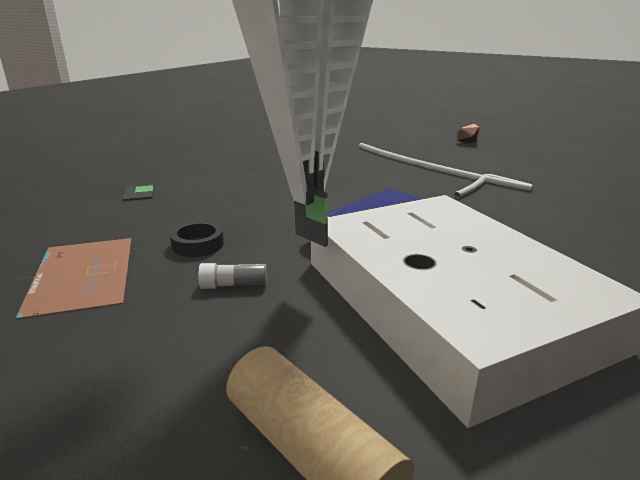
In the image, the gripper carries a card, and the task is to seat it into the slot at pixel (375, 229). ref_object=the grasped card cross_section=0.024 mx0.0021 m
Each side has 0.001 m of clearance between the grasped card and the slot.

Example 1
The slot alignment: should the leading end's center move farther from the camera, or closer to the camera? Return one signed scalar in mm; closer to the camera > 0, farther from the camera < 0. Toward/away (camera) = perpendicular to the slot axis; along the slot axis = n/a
-19.9
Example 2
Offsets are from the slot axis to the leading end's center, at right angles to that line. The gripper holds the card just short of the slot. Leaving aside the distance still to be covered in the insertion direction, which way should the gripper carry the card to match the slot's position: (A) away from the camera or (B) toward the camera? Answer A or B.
A
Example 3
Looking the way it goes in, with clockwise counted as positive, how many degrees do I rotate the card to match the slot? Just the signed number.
+20
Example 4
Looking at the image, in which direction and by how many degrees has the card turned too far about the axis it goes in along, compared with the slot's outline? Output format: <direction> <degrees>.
counterclockwise 20
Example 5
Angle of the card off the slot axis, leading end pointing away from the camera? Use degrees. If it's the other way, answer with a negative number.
+1
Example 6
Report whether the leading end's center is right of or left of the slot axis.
Left
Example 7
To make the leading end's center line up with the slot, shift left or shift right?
Right
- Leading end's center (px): [311, 240]
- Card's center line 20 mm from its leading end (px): [310, 207]
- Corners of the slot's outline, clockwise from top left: [361, 222], [367, 221], [390, 237], [384, 239]
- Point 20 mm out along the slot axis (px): [377, 198]
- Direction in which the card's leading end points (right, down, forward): [0.02, 0.89, 0.46]
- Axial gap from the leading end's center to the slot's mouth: 1.5 mm
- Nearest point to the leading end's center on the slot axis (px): [375, 227]
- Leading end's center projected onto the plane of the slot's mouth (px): [311, 242]
